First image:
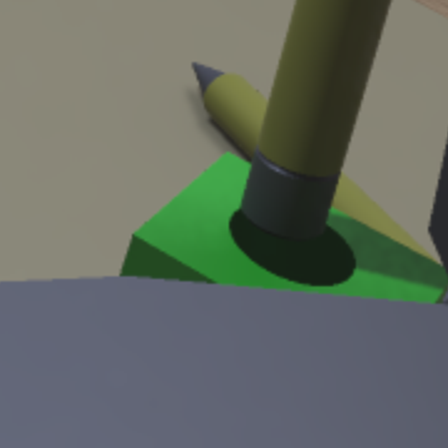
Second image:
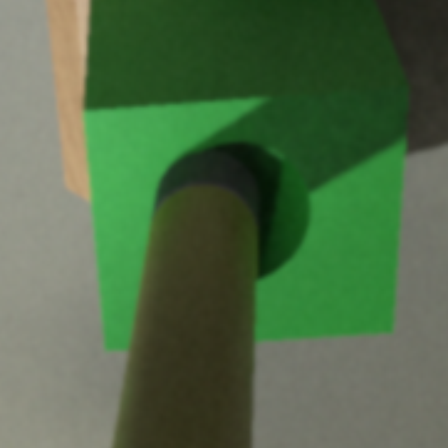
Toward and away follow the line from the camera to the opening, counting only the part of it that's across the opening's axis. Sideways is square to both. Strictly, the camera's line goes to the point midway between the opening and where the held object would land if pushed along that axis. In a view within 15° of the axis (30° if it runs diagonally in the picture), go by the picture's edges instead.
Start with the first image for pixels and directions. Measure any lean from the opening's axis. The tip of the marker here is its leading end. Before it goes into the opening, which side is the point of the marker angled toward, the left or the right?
It's angled toward the right.
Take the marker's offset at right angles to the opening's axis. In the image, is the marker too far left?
Yes
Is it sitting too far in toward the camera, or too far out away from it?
Too far out away from it
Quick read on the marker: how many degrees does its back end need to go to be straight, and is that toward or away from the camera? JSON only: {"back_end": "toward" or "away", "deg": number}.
{"back_end": "toward", "deg": 4}
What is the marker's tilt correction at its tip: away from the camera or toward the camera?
The tip needs 4° away from the camera.
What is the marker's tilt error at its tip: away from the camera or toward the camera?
The tip is off by 4° toward the camera.
